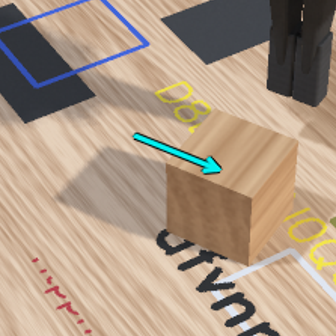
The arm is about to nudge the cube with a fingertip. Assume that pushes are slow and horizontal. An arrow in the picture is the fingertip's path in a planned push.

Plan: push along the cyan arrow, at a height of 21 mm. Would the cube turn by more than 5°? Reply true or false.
false
